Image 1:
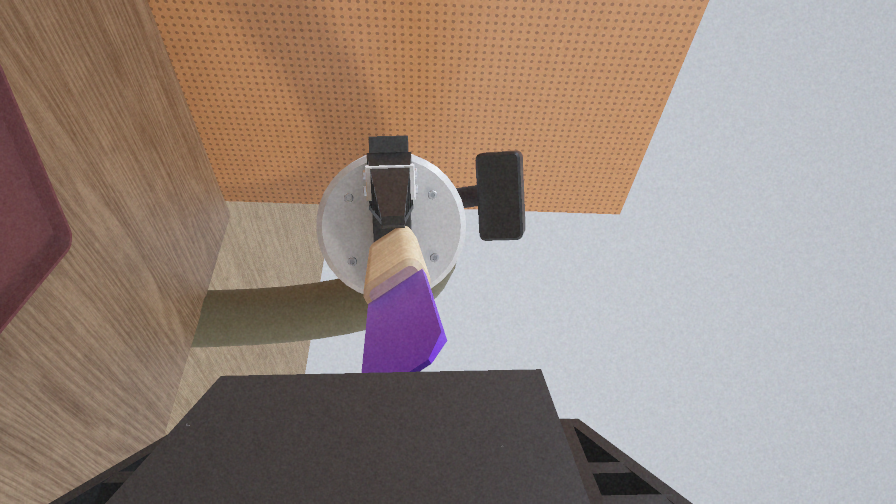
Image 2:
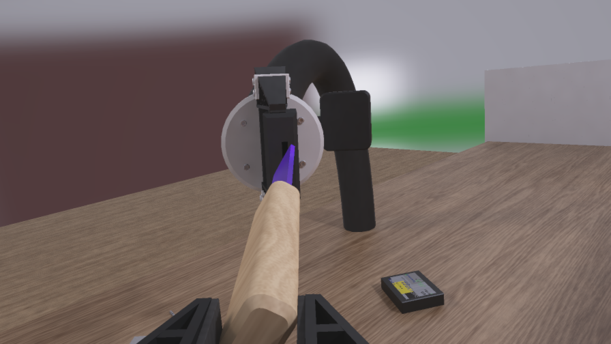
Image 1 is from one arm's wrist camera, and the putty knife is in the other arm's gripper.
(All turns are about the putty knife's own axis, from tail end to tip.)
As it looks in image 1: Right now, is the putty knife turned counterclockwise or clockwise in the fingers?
counterclockwise
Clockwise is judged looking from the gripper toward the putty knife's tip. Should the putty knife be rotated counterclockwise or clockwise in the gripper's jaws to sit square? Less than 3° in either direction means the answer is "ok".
counterclockwise
